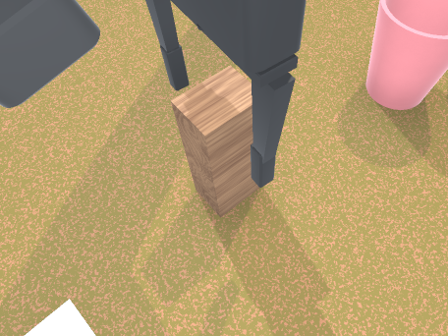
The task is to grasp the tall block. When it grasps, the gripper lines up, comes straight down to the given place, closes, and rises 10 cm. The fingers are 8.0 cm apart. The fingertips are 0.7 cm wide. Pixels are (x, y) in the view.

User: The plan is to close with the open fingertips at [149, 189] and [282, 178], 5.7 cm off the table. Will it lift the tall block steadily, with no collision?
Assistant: No.
